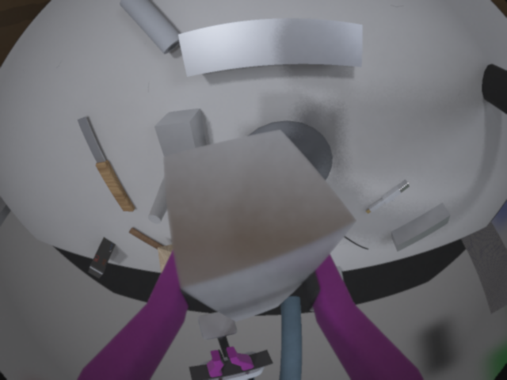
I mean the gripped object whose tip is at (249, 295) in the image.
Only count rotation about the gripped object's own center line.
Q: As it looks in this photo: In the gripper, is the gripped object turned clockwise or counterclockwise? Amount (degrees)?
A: 21 degrees counterclockwise
